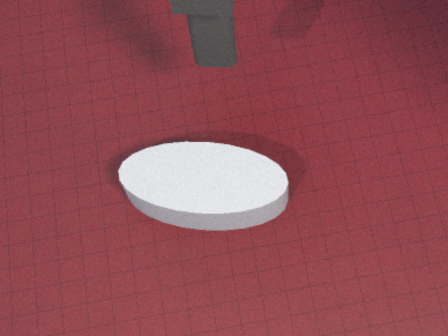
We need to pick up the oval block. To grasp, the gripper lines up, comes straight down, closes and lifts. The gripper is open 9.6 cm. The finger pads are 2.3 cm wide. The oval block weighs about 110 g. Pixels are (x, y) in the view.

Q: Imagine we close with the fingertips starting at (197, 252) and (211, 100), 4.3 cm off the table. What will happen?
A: The fingers miss it, and close on air.
